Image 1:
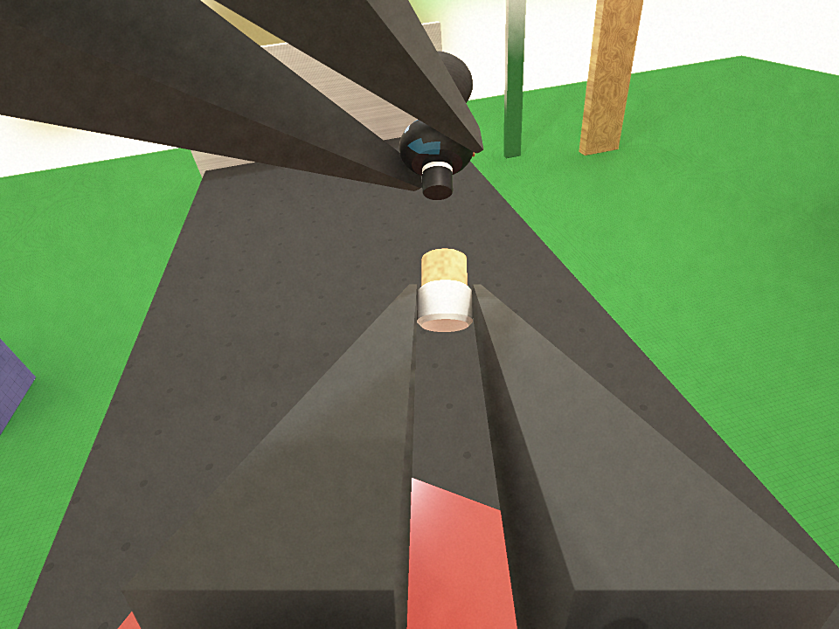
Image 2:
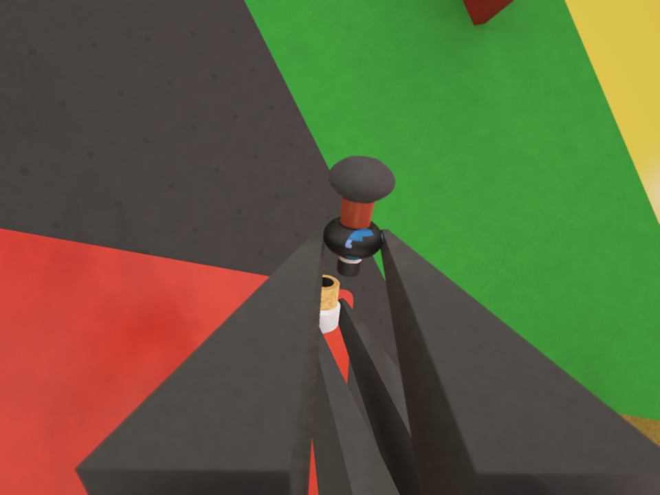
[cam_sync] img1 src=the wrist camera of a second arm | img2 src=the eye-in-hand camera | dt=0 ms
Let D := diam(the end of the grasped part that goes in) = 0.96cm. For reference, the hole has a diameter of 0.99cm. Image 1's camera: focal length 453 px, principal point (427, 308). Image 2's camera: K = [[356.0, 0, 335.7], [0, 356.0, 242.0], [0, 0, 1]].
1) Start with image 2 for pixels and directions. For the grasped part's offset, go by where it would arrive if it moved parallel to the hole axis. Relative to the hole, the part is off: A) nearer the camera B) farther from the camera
A

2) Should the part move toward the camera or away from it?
away

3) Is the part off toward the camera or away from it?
toward

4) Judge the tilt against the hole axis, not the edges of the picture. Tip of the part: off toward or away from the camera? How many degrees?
Away, 2°

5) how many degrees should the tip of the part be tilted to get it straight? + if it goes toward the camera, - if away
+2°

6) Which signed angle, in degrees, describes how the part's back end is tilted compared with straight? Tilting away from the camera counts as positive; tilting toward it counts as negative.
-2°

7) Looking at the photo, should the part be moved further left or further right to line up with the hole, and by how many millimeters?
Further left, 10.1 mm

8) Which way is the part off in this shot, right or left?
It's off to the right.
